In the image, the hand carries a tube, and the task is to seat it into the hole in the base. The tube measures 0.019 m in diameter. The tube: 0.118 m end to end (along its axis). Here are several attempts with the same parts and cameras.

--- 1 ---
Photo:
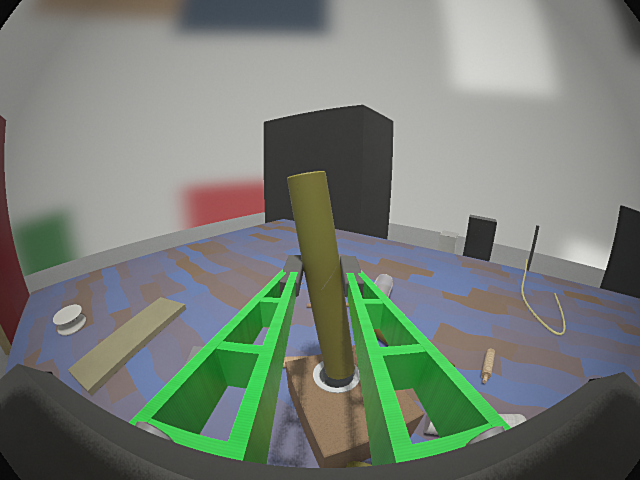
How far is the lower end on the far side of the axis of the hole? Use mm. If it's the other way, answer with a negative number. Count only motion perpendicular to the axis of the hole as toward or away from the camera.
3
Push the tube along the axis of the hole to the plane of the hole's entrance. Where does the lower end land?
x=339, y=371
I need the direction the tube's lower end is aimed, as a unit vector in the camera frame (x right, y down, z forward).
[0.16, 0.97, 0.20]

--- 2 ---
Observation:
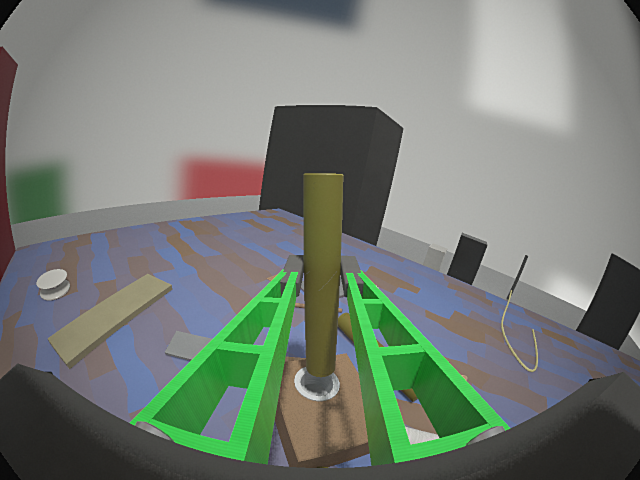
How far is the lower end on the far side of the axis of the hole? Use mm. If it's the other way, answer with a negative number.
6
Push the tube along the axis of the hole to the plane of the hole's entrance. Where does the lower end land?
x=318, y=375
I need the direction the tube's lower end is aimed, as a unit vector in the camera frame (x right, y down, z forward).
[-0.01, 0.97, 0.26]

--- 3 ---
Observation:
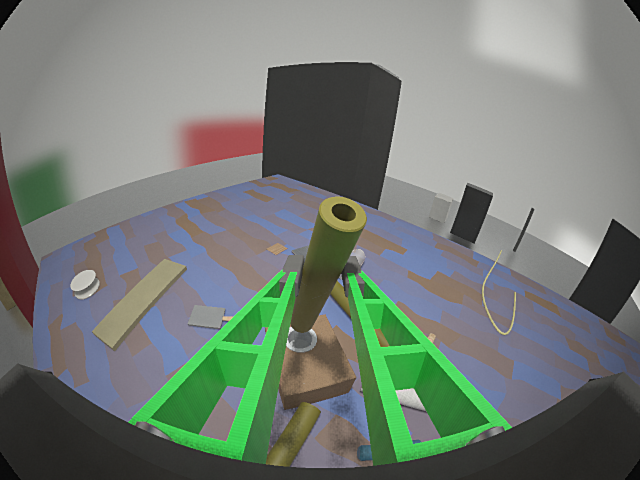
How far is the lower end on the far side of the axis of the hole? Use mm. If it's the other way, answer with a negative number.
-6
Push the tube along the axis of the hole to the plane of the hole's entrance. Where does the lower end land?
x=300, y=343
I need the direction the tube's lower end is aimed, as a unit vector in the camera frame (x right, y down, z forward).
[-0.21, 0.63, 0.75]

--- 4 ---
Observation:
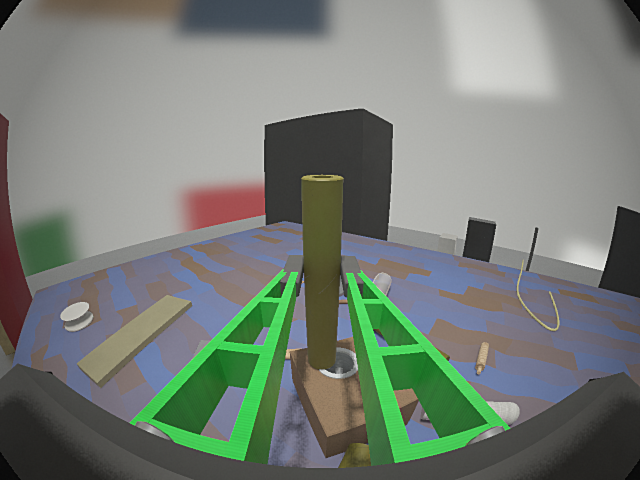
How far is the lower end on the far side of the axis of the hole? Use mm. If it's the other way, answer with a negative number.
1
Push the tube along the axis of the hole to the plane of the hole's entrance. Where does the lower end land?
x=321, y=360
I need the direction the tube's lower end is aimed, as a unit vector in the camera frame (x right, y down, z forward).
[0.00, 0.93, 0.37]
